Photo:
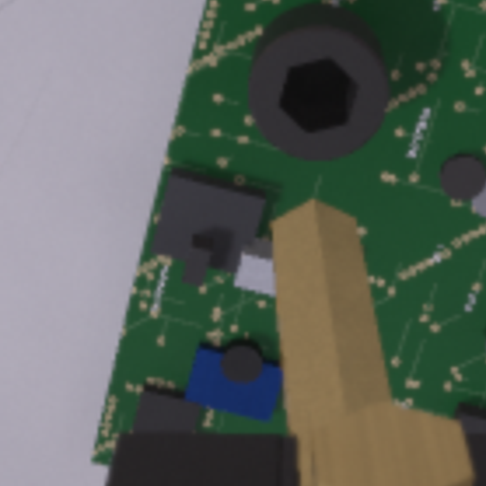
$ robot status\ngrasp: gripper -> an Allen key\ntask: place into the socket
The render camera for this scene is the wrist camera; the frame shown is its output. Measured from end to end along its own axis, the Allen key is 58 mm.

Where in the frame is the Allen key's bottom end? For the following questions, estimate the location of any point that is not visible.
[313, 238]
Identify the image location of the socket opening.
[318, 95]
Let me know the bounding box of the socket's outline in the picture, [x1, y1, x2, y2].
[279, 58, 357, 132]
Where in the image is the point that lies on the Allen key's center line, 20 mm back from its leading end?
[332, 374]
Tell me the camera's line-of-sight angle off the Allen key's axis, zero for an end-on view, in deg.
29
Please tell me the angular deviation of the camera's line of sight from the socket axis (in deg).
17
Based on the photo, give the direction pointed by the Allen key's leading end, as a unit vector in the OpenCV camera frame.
[-0.10, -0.52, 0.85]
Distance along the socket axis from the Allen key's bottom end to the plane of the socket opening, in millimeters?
31.0 mm
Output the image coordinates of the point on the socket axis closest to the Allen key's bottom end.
[320, 204]
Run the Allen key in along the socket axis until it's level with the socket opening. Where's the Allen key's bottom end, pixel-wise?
[312, 124]
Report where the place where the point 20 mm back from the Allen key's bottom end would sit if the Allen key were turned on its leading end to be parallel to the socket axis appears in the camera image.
[314, 346]
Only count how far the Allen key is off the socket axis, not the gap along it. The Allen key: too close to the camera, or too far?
Too far
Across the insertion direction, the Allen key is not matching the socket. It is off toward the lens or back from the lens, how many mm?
Back from the lens, 3.1 mm.
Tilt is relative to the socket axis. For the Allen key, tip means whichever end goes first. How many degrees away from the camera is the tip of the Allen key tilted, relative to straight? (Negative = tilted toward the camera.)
-7°
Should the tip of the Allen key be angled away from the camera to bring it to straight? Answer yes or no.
yes
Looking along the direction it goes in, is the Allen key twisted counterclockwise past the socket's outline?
Yes.
